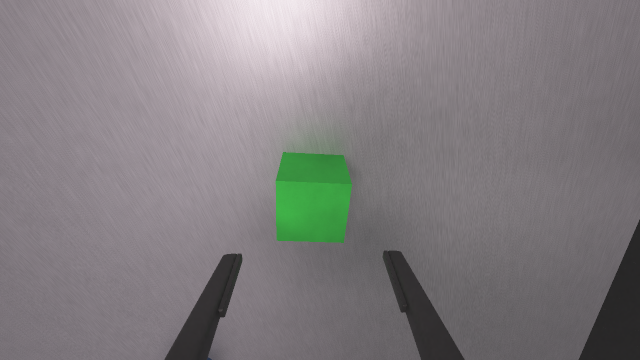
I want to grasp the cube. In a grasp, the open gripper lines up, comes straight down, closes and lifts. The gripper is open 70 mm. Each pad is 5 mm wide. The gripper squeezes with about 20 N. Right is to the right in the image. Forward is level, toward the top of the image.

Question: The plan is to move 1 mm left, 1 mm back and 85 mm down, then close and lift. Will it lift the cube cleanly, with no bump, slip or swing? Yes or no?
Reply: Yes

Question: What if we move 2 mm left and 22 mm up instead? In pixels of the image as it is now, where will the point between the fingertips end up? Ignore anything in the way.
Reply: (309, 292)

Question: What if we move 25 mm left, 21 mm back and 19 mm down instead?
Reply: (271, 259)
